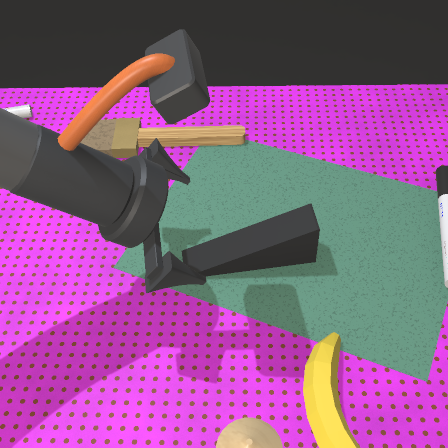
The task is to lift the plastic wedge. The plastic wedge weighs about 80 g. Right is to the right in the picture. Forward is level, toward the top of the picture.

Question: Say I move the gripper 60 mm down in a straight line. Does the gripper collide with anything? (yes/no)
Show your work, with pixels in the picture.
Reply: Path of the gripper's tip: [196, 227] to [200, 270]
Height above the table: 53 mm to -7 mm
After 52 mm, a finger hits the table at [206, 316].
Answer: yes
